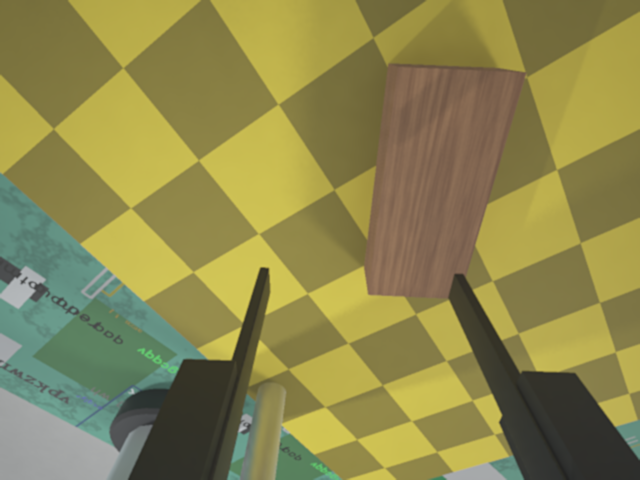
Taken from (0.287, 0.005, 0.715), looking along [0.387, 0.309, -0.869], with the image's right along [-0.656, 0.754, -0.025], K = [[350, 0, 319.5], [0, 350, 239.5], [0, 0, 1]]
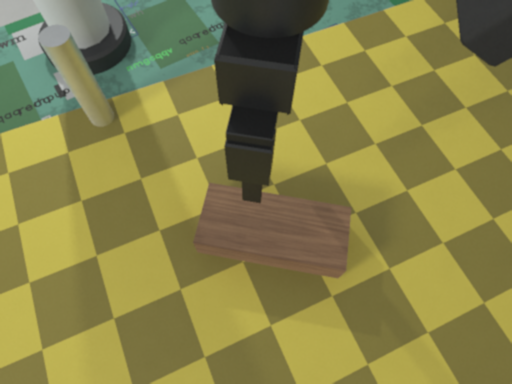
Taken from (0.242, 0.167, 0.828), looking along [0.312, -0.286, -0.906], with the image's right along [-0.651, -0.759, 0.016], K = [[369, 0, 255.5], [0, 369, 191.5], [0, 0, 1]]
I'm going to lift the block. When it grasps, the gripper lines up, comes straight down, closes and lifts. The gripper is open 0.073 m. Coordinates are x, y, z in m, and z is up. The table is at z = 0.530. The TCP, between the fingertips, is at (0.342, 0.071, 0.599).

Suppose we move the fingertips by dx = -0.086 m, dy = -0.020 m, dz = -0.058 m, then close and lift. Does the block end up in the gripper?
Yes.

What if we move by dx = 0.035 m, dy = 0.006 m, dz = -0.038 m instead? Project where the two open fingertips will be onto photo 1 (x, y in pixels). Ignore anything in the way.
(251, 282) and (385, 287)

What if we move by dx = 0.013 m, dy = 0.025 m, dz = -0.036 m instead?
(303, 279) and (440, 284)

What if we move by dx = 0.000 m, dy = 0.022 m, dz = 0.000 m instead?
(311, 307) and (483, 312)

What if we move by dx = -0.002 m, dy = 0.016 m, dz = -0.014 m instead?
(306, 277) and (467, 282)
